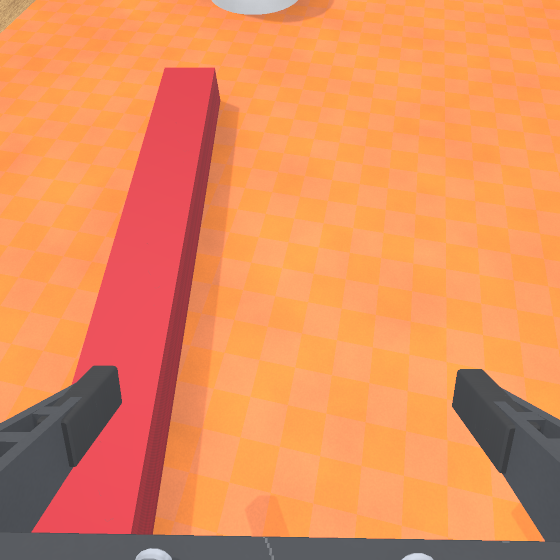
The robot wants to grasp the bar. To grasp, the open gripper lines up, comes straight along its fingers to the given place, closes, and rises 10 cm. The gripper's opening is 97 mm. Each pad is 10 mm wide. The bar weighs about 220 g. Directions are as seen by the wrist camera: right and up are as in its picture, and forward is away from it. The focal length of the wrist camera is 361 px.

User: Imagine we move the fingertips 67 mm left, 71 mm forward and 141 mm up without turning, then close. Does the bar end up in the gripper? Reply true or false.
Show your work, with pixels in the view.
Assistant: Open fingertips: [47, 56] and [244, 54]
Their height above the table: 74 mm
Way in: clear.
Between the pads: nothing. They close 64 mm short of it.
Answer: false

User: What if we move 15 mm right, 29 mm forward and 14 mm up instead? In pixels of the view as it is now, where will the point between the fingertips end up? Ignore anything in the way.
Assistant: [324, 326]

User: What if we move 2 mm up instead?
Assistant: [285, 378]

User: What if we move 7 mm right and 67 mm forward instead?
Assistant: [298, 344]

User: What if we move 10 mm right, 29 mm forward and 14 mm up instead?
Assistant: [311, 325]
